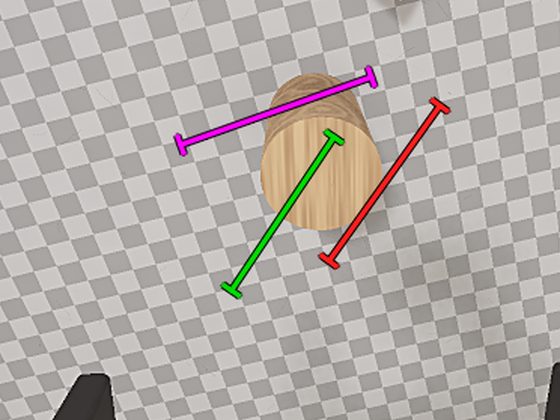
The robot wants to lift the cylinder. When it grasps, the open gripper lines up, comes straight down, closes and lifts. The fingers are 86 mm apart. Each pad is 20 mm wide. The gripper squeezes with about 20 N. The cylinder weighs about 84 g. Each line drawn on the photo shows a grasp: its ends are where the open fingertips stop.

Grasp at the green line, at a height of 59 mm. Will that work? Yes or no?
No
